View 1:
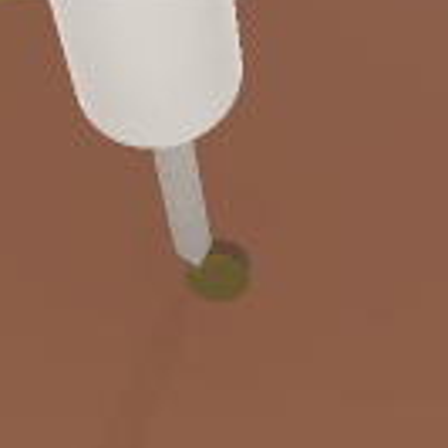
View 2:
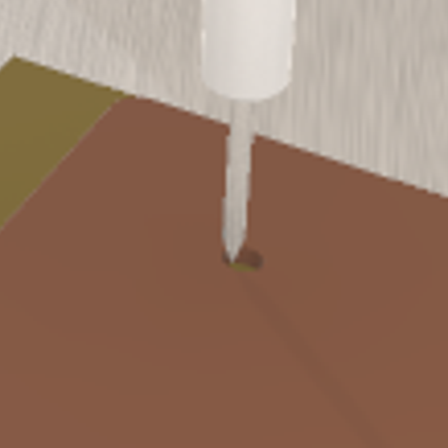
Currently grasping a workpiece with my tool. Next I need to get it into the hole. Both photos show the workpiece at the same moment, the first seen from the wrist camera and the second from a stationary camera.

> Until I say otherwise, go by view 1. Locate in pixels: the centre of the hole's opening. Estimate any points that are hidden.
[218, 270]

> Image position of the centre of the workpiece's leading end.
[196, 264]

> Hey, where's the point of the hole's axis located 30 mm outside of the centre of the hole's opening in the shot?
[247, 70]

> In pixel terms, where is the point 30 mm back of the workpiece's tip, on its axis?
[157, 69]

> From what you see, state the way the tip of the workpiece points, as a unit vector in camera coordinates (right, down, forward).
[0.16, 0.35, 0.92]

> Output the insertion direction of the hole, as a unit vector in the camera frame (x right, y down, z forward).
[0.02, 0.36, 0.93]

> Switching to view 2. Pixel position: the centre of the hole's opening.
[242, 259]

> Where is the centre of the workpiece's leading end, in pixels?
[231, 260]

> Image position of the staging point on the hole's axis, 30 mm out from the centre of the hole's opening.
[277, 55]

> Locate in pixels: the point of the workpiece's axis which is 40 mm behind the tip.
[250, 2]

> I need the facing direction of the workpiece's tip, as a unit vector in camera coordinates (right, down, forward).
[0.02, 0.81, 0.59]

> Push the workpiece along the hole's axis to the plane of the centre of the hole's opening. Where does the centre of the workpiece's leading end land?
[231, 262]

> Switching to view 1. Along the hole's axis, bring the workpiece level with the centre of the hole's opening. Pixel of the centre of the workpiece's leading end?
[196, 265]

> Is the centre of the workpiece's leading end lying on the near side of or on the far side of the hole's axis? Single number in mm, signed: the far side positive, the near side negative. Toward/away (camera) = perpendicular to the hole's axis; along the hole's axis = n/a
0.2

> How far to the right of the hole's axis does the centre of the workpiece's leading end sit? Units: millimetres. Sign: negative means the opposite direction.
-1.7

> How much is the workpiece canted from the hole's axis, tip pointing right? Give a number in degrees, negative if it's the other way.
8

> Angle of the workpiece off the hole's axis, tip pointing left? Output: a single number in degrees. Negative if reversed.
-8

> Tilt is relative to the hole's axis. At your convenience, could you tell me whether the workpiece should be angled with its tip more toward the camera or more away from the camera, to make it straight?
Toward

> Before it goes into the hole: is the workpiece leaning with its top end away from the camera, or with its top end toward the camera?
toward

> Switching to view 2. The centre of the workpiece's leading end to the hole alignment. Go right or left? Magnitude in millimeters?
Right, 1.3 mm

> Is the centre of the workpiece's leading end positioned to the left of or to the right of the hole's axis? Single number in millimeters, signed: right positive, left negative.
-1.3
